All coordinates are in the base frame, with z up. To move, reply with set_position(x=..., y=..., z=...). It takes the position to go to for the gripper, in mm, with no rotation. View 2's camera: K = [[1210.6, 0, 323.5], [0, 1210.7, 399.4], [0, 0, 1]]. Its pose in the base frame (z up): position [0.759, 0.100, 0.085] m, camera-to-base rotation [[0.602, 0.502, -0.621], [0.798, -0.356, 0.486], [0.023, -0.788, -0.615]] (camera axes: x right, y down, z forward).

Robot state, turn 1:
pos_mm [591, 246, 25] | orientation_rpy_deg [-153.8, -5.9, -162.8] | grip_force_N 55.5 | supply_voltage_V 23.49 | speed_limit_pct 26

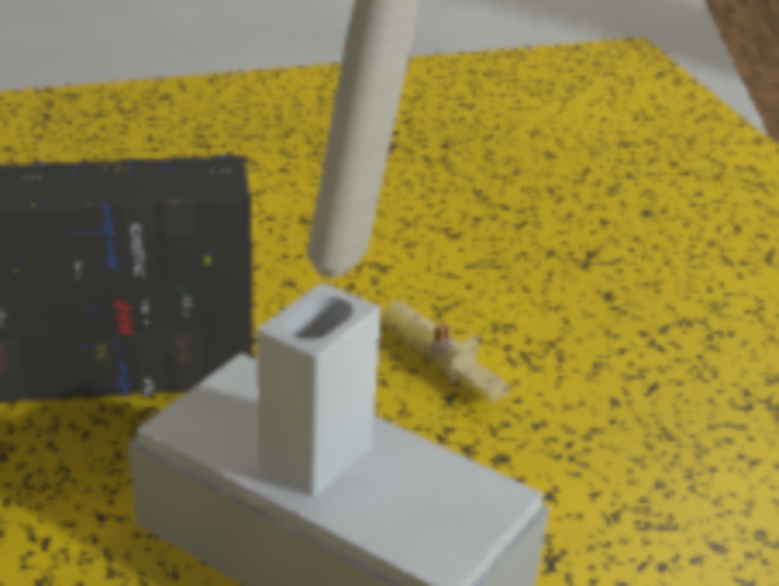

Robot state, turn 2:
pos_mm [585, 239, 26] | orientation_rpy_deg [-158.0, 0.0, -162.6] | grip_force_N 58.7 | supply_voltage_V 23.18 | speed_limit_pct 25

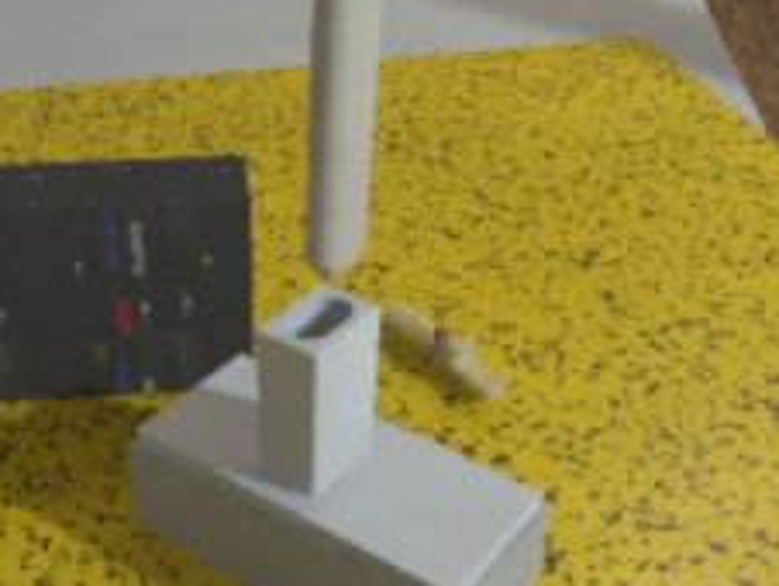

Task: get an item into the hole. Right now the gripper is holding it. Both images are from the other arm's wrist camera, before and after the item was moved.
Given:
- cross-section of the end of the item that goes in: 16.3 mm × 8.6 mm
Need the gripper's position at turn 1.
[591, 246, 25]
